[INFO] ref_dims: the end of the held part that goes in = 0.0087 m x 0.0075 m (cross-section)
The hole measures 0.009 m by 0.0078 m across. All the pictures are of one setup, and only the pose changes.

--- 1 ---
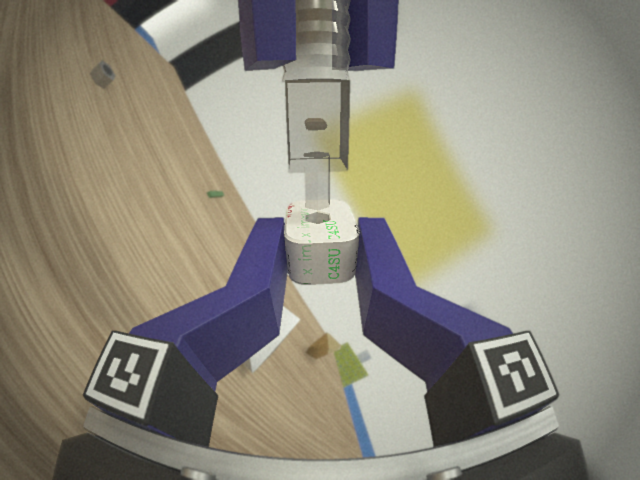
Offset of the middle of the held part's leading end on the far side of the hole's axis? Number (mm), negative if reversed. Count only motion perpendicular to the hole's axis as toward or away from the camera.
0
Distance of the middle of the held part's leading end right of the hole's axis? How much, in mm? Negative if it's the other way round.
0
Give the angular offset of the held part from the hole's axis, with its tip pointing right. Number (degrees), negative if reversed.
0.0
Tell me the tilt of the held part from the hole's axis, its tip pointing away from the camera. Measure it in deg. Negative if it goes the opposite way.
0.0

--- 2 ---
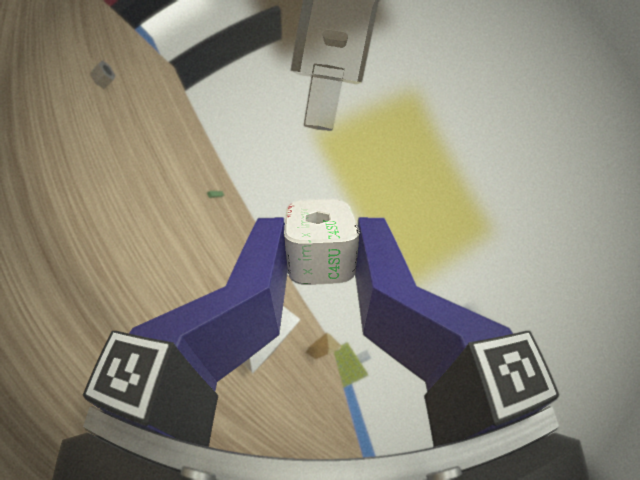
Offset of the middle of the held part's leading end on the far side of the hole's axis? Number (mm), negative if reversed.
-6
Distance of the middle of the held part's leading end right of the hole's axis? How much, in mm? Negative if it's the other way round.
+1
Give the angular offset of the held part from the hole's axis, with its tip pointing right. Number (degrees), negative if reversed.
-9.8
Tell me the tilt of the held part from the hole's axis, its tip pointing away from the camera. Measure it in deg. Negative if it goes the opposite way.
+0.8

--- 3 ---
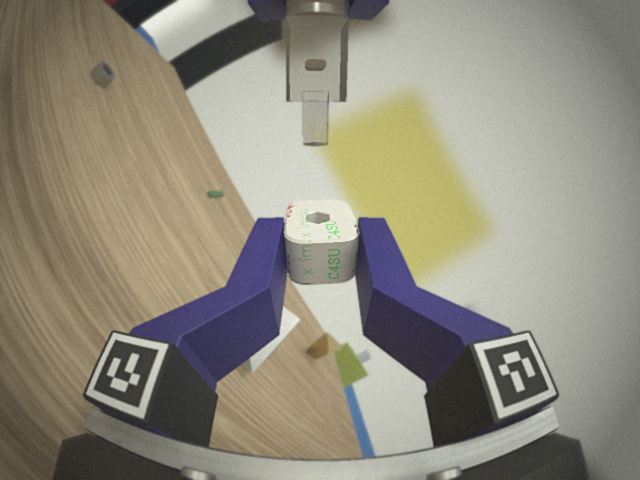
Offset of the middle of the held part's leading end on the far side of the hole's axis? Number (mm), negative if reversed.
+5
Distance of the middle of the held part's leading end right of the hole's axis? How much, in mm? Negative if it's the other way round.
0
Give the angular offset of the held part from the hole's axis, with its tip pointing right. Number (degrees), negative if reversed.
-1.1
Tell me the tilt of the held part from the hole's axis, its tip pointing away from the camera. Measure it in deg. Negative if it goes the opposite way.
-0.7

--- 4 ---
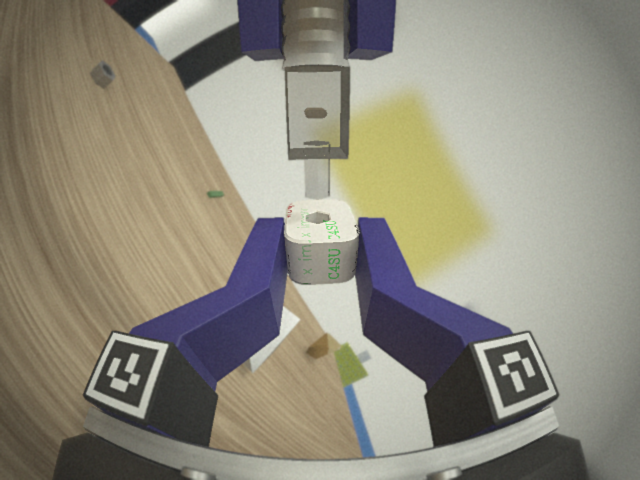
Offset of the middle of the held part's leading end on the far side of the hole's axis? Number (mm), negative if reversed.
0
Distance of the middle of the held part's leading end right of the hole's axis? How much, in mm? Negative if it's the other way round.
0
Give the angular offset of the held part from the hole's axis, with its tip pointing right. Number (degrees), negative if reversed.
0.0
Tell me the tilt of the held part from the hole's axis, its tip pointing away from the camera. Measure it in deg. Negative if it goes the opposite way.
0.0

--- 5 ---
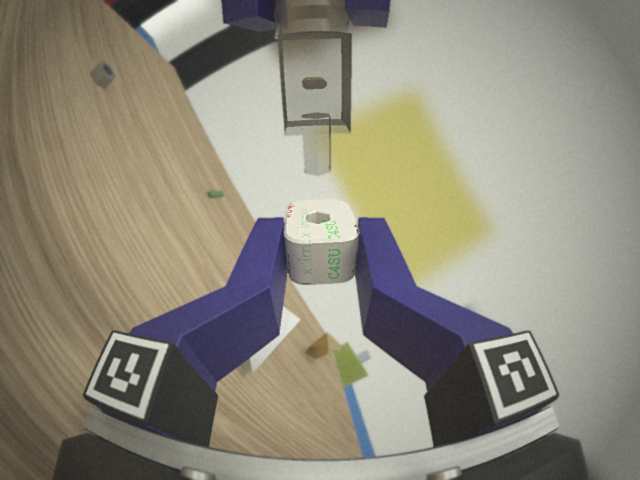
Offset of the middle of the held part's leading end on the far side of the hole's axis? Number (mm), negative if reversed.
-2
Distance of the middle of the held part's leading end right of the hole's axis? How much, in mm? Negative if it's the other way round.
0
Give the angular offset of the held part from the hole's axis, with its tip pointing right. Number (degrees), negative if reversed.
+1.1
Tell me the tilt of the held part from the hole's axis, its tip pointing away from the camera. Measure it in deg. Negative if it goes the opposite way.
+7.5

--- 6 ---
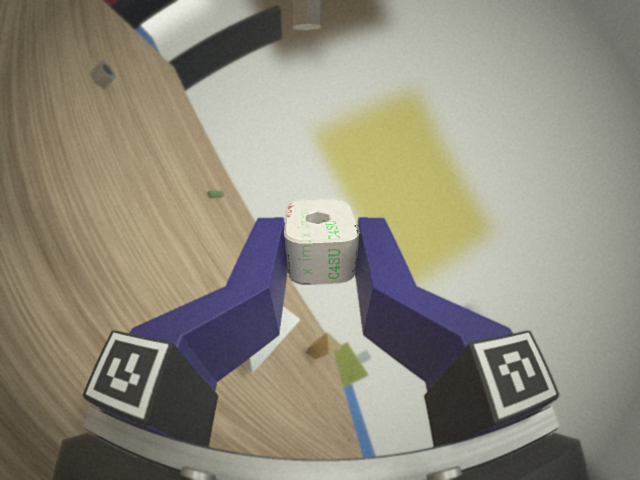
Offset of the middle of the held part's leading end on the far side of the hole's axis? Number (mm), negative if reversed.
+1
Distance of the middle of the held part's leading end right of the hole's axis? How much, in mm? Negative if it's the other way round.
-2
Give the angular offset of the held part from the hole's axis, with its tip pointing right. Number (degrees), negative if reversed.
0.0
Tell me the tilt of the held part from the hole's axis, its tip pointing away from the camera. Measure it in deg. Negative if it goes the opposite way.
+1.3

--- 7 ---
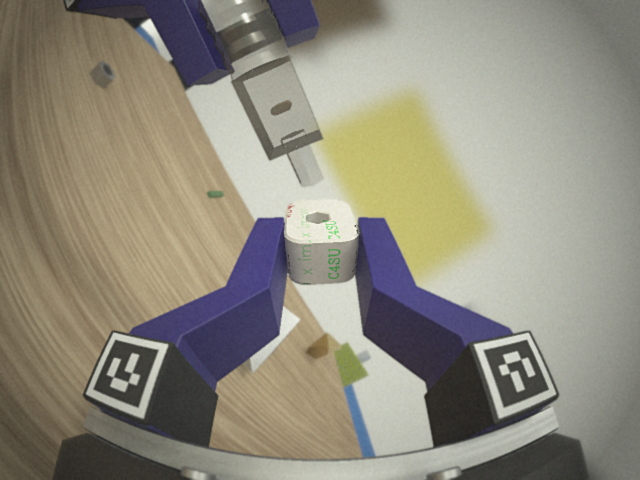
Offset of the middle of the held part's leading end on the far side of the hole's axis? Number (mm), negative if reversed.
+4
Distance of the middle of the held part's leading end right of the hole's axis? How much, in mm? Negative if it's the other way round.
-1
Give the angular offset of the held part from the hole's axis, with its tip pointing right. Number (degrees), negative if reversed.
+20.4
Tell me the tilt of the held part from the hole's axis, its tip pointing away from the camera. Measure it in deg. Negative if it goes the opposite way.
+3.2
